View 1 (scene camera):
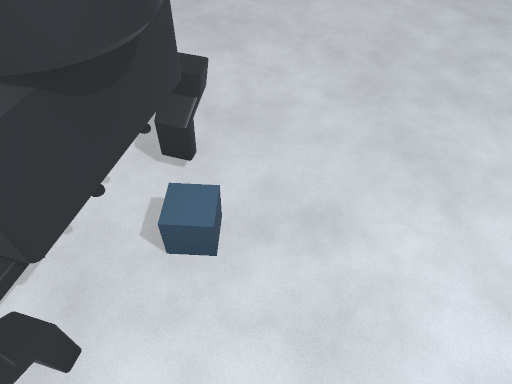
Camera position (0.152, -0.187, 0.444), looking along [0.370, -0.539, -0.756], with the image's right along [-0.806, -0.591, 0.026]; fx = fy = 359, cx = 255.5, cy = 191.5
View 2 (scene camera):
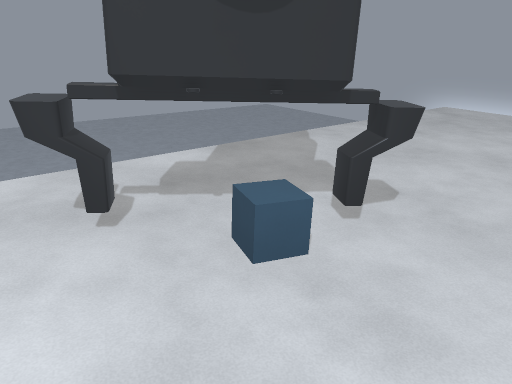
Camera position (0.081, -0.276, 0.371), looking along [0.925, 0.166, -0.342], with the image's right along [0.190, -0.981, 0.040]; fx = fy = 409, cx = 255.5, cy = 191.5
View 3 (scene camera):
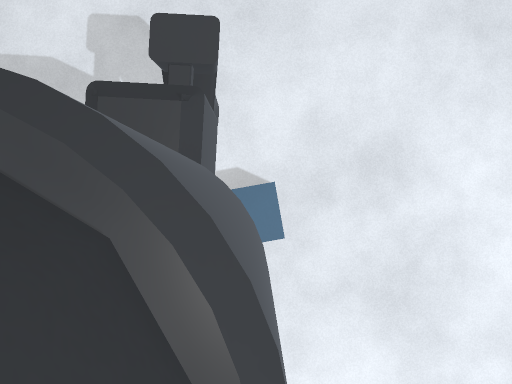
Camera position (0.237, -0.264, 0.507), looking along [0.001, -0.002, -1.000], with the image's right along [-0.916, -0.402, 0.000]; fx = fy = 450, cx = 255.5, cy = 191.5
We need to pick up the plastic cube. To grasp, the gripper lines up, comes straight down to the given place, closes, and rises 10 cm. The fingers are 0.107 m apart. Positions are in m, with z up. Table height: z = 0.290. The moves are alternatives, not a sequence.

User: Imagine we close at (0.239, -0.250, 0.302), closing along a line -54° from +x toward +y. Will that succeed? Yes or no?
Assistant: Yes

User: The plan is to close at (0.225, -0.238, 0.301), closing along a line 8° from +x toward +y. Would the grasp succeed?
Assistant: No.
